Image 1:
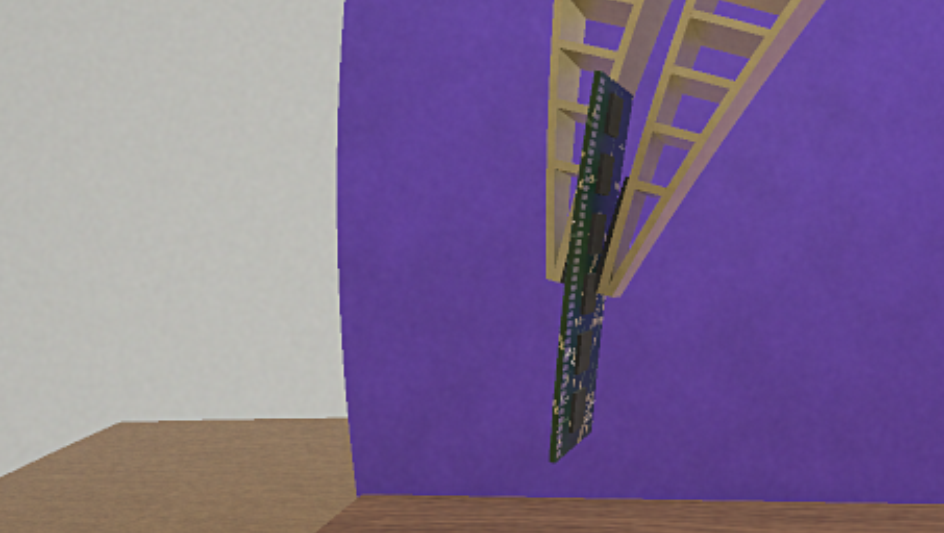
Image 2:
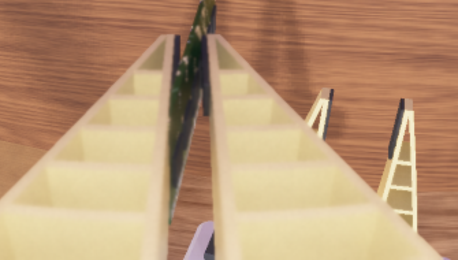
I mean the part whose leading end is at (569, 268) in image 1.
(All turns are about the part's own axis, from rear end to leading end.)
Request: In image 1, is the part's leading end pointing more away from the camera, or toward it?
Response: Toward
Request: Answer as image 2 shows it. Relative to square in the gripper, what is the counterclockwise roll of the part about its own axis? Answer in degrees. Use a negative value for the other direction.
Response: -9
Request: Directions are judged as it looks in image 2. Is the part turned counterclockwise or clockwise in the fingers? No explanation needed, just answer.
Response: Clockwise
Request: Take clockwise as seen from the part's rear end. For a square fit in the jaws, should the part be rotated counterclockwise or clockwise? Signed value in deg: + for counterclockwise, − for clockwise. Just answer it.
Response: +9
